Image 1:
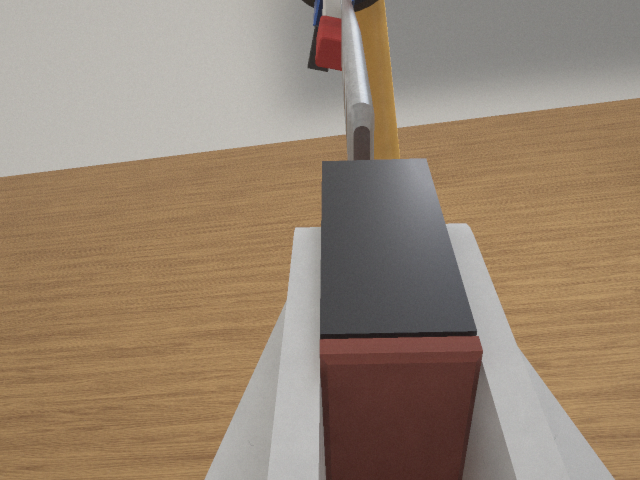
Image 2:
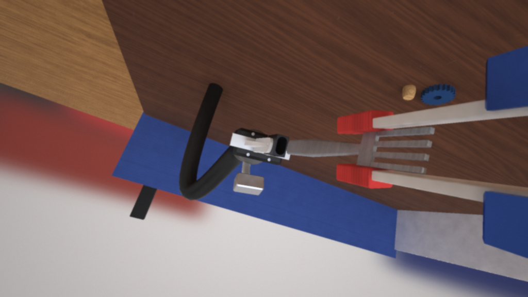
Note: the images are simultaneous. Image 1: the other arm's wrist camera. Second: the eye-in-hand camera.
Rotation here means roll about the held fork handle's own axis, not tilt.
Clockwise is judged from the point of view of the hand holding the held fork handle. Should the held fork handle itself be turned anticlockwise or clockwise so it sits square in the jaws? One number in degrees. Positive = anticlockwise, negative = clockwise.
+13
